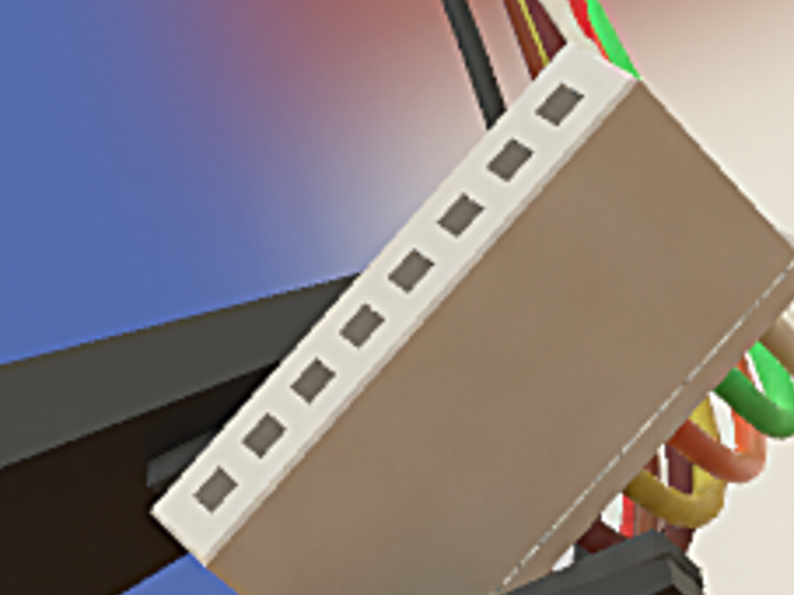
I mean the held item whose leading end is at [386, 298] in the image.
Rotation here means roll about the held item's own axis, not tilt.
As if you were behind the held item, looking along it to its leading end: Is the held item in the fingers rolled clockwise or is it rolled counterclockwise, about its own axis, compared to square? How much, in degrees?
clockwise, 31.9°
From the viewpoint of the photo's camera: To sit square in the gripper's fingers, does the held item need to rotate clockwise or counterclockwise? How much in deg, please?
clockwise, 31.9°
